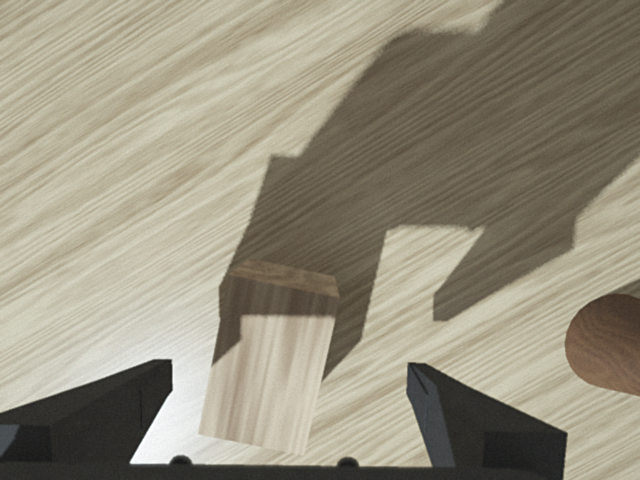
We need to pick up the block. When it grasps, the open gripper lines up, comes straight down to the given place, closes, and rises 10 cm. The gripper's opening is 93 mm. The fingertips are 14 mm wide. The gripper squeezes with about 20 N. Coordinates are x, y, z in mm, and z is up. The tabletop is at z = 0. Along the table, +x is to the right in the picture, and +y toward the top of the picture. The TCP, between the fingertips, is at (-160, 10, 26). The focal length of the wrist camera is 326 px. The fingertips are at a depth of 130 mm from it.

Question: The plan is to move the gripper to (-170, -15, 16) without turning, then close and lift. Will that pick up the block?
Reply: Yes.

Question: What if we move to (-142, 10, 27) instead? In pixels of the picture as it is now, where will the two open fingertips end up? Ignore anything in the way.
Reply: (217, 375) and (451, 378)

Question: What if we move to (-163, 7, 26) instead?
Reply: (166, 382) and (399, 385)
